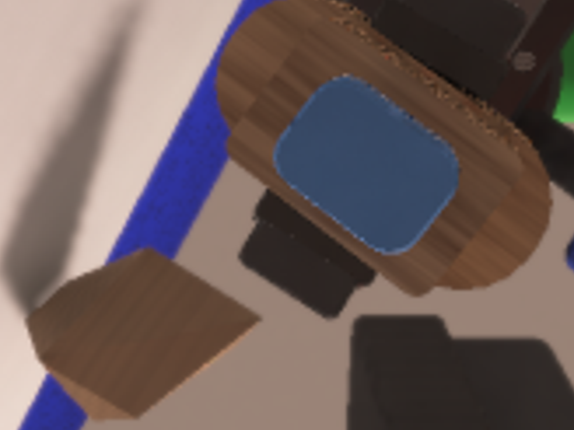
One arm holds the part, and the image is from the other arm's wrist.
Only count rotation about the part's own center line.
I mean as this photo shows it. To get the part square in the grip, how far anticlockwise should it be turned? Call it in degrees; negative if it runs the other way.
5
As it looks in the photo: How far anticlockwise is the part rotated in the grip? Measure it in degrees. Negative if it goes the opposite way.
-5
